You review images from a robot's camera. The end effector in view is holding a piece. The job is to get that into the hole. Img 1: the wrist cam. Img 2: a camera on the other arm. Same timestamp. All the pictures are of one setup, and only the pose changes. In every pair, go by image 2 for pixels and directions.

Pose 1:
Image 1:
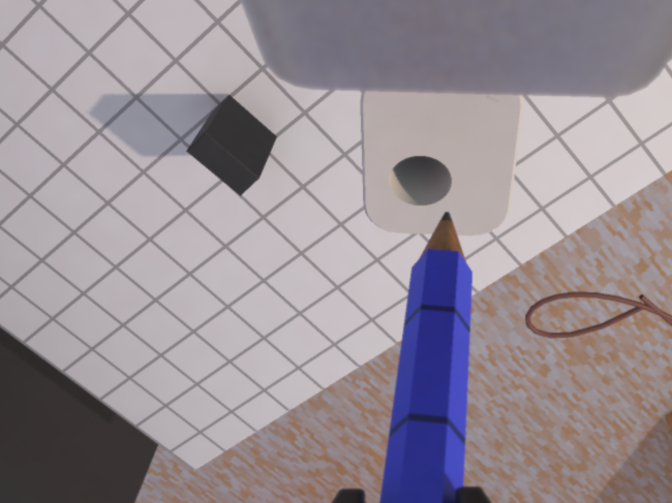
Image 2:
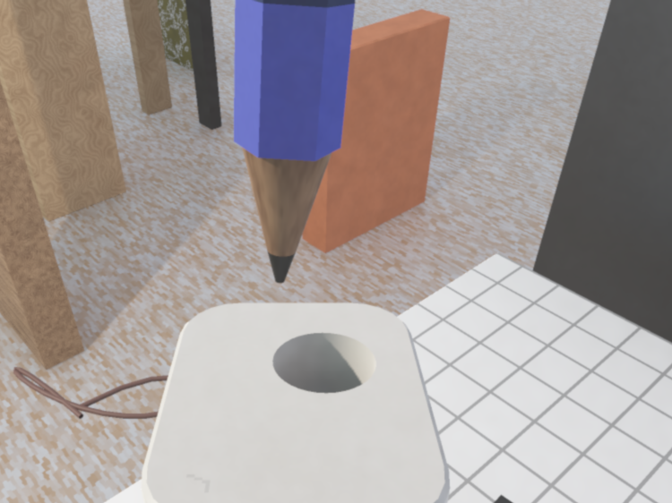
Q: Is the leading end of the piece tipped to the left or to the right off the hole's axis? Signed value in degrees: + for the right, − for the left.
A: -3.5
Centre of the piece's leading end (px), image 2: (279, 281)
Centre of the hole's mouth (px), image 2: (324, 360)
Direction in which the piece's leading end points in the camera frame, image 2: [-0.06, 0.85, 0.53]

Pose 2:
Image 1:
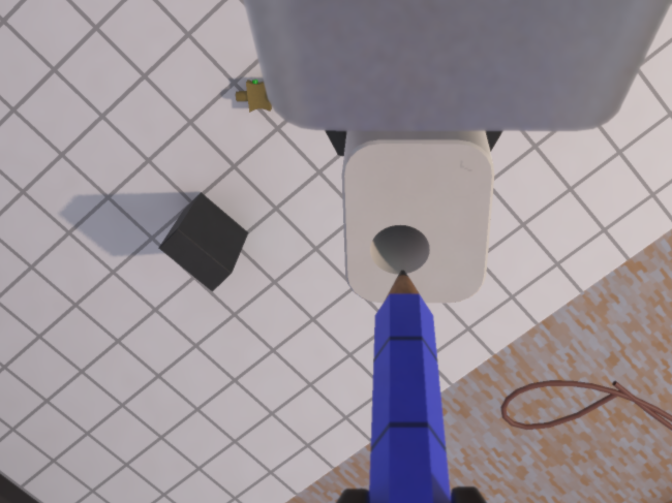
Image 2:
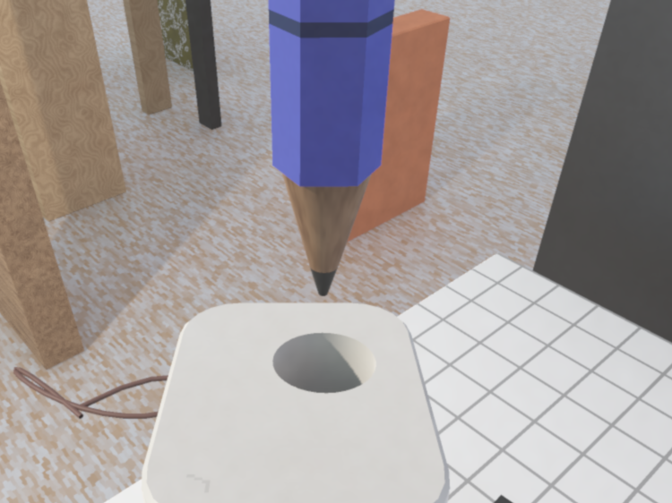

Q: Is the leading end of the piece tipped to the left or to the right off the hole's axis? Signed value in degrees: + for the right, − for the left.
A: -0.2
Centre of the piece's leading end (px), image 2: (323, 293)
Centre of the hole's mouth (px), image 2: (324, 360)
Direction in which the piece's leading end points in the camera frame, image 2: [0.00, 0.79, 0.61]

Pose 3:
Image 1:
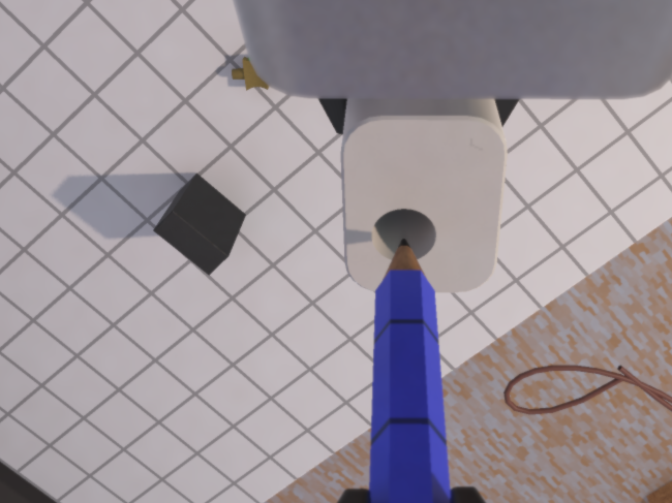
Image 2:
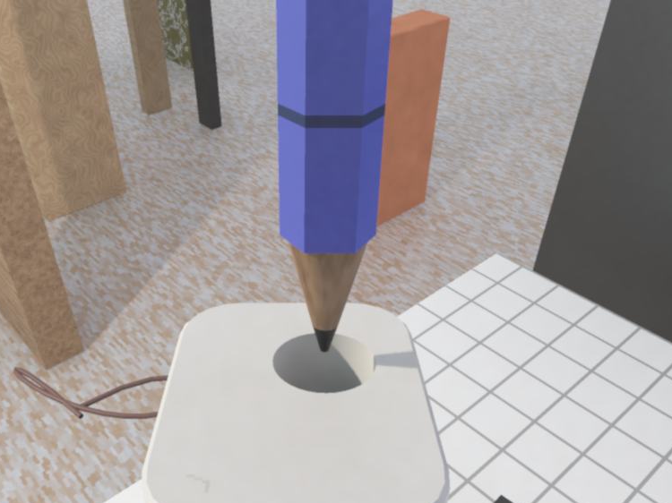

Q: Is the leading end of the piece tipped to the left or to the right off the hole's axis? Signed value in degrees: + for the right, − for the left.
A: 0.0
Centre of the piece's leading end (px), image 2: (324, 349)
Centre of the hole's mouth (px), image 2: (324, 360)
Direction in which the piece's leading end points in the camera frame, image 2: [0.00, 0.85, 0.53]

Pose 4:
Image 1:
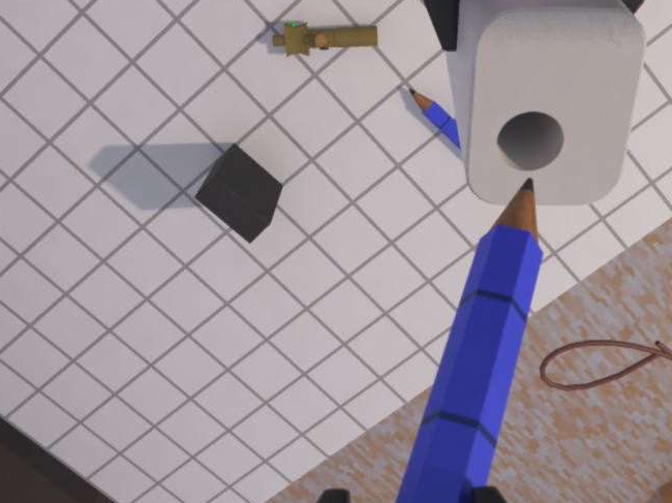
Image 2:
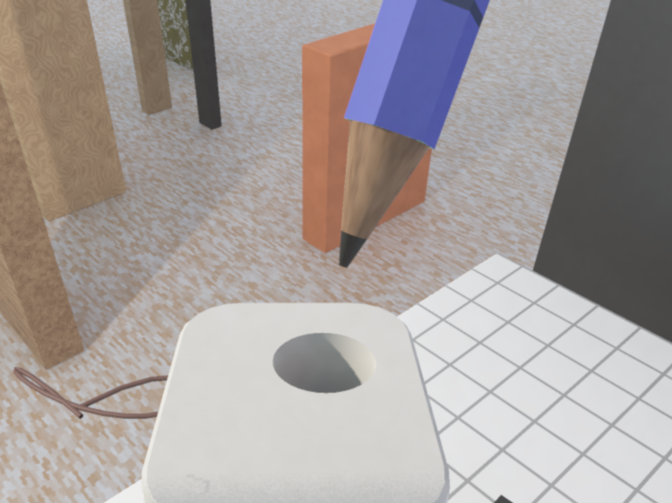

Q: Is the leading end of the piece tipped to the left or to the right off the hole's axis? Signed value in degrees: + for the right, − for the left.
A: -17.0
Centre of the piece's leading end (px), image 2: (343, 266)
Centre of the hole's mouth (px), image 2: (324, 360)
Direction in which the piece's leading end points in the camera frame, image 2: [-0.31, 0.92, 0.24]

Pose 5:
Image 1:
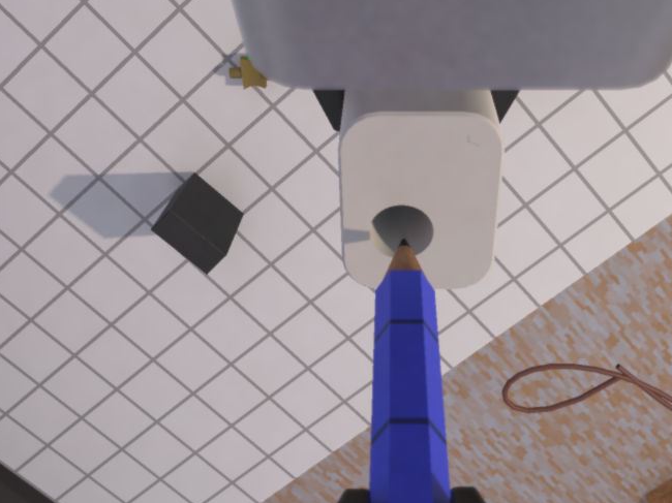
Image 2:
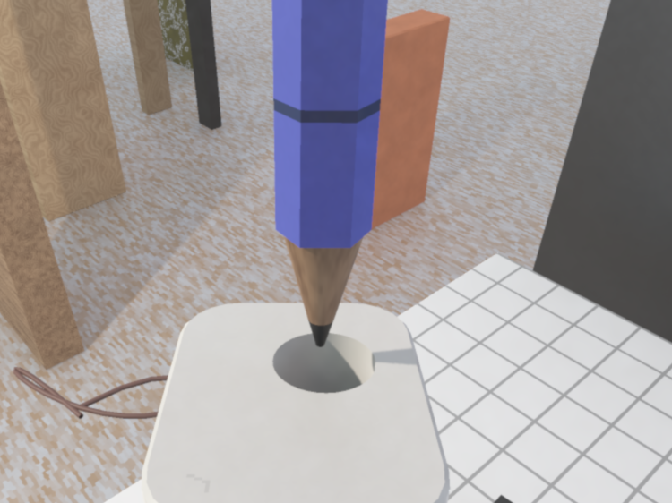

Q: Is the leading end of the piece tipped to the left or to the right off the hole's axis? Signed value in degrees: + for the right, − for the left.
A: -0.2
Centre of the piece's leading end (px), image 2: (320, 344)
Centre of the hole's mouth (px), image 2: (324, 360)
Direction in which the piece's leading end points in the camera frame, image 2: [0.00, 0.85, 0.53]
